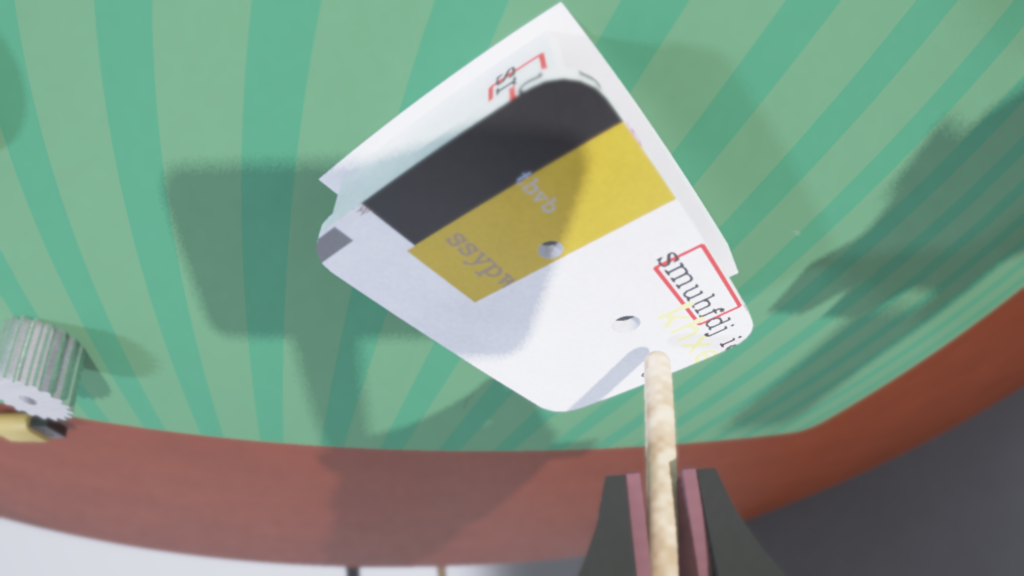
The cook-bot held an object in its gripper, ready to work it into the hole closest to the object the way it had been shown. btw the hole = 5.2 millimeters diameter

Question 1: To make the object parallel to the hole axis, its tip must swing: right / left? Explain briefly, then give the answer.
Tip at (656, 353)
30 mm back along its center line: (661, 512)
If it were straight, that would be at (690, 516)
The difference has a component of 27.2 px left
At about 6.7 px/mm, that's 27.2 / 6.7 = 4.1 mm
Its tail end leans asin(4.1 / 30) = 8° that way, so its tip points right
So: left
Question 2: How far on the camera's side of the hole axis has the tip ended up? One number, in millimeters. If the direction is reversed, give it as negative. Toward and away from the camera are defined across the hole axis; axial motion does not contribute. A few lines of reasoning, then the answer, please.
Tip at (656, 353), hole at (626, 324)
Gap along the axis ≈ 3.4 mm
Pushed straight in, it lands at (652, 337)
Its miss has a component of 18.9 px away from the camera
Scale that way ≈ 3.1 px/mm
Offset = 18.9 / 3.1 = 6.1 mm
So: -6.1
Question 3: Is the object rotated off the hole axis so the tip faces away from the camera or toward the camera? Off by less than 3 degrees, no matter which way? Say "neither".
away
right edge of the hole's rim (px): (640, 321)
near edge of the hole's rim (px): (623, 316)
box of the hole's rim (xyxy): [611, 315, 640, 333]
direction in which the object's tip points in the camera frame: [0.12, -0.68, 0.72]
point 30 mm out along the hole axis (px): (657, 490)
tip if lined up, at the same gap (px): (629, 340)
